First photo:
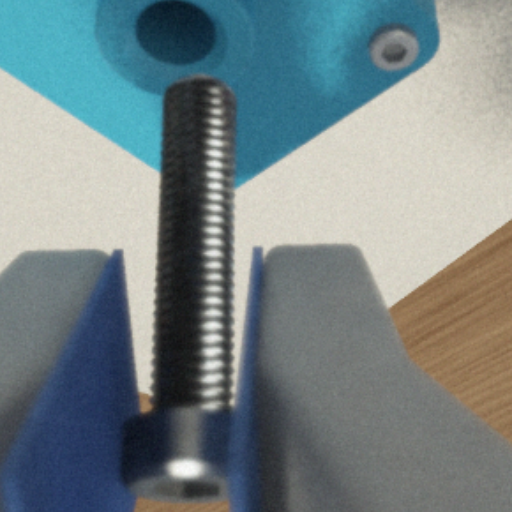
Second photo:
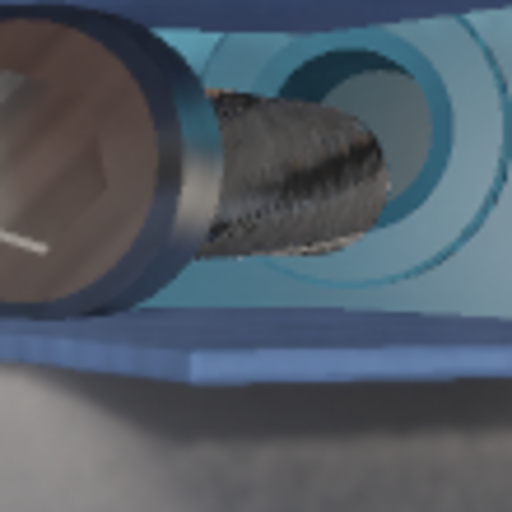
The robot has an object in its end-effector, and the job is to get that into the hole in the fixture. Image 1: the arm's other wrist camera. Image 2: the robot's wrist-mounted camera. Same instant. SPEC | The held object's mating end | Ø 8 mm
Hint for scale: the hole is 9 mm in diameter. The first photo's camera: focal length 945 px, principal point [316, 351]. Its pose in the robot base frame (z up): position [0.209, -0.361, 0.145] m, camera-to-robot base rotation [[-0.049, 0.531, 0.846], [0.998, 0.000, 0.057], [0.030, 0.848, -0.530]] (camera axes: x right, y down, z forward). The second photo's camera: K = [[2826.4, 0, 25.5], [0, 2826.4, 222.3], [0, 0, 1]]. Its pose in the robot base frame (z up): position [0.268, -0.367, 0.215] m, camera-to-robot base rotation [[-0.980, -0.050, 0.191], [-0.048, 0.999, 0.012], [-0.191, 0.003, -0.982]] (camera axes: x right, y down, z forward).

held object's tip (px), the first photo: [199, 96]
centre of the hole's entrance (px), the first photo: [175, 41]
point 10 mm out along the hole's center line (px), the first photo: [170, 105]
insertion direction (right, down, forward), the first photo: [-0.03, -0.85, 0.53]
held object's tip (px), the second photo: [318, 180]
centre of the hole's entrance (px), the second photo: [347, 129]
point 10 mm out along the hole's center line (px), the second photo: [332, 123]
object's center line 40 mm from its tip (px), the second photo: [51, 163]
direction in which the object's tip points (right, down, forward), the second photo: [0.36, 0.00, 0.93]
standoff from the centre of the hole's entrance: 8 mm
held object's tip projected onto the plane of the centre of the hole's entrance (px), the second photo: [330, 181]
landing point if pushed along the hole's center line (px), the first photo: [202, 47]

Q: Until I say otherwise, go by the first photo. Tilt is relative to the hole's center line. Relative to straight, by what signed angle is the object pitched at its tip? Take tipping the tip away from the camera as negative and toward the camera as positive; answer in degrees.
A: +10°

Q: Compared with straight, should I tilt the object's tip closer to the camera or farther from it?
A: Farther from the camera.

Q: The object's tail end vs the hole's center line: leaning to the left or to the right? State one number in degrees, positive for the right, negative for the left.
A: 1

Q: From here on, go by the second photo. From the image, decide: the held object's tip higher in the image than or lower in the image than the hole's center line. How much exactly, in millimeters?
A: lower, 3 mm
